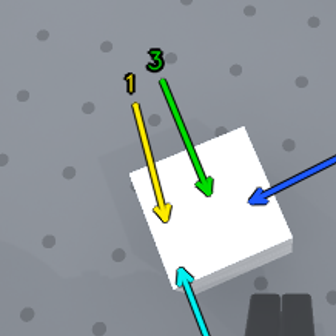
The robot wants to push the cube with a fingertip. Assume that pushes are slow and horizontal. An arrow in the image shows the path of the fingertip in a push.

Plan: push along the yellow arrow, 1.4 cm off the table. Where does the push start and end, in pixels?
From (135, 104) to (165, 219)

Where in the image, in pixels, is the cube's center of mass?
(217, 216)

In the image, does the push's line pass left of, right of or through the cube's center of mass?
Left of it

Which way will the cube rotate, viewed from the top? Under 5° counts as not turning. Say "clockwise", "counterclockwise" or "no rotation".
counterclockwise
